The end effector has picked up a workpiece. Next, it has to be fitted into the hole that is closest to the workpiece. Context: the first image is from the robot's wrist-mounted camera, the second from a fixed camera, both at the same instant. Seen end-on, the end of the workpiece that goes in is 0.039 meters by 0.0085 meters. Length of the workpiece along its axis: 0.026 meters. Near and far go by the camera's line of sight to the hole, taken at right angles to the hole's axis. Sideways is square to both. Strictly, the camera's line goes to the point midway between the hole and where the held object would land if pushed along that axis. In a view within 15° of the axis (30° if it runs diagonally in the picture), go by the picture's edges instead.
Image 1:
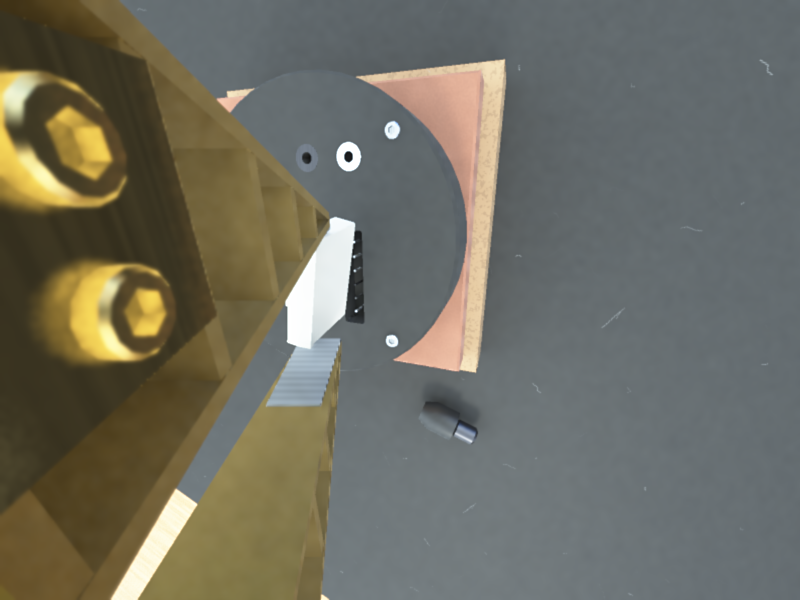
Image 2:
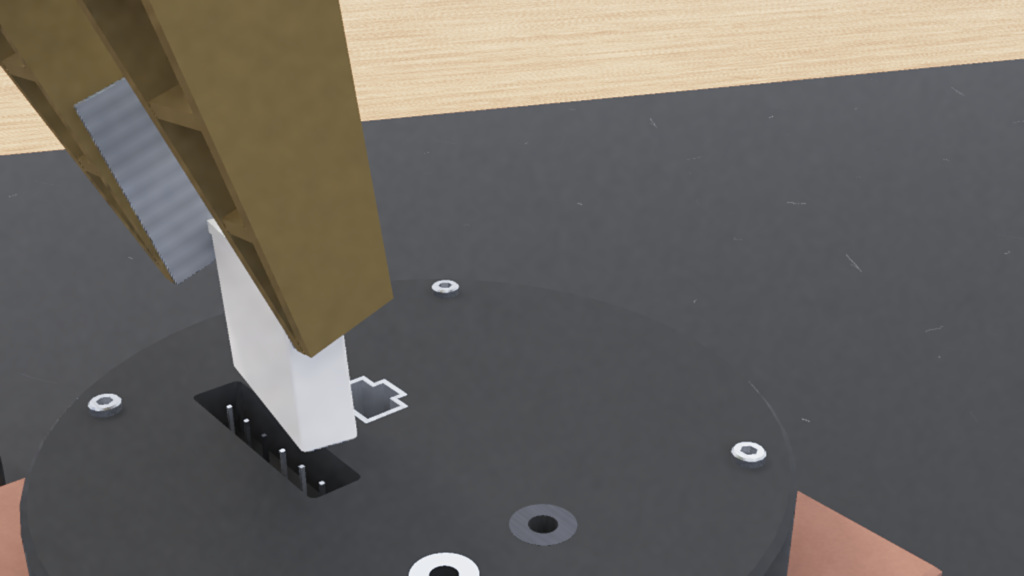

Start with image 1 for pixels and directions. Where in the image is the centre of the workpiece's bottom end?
(339, 269)

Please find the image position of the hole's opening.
(353, 278)

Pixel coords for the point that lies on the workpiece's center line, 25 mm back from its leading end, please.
(302, 294)

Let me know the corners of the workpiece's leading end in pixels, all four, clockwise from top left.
(334, 216), (355, 222), (344, 314), (326, 308)

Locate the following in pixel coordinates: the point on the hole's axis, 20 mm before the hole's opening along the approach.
(328, 291)

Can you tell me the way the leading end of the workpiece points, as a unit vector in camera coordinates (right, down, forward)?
[0.32, -0.41, 0.86]

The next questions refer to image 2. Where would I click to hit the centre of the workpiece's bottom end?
(291, 399)

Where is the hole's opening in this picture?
(272, 435)

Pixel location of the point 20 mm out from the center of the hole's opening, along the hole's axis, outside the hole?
(262, 326)

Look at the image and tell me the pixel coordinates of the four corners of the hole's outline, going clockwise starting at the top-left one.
(190, 396), (238, 379), (363, 477), (312, 500)

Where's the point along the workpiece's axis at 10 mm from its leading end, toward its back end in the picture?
(282, 340)

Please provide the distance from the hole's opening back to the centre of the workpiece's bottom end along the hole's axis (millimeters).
9.1 mm

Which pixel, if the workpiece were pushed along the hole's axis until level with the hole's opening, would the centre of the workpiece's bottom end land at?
(295, 448)

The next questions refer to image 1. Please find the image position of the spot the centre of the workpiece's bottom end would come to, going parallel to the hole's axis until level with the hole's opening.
(350, 264)

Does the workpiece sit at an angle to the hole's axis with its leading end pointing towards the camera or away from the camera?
towards

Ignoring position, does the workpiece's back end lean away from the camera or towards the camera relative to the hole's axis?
away

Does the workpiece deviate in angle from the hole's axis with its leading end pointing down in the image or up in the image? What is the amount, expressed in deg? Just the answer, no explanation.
up, 7°

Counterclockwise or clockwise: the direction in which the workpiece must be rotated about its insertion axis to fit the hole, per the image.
counterclockwise

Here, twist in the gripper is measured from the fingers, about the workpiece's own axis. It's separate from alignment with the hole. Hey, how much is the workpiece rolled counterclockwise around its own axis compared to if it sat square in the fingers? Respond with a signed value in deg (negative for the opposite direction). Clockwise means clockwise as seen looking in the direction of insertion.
-11
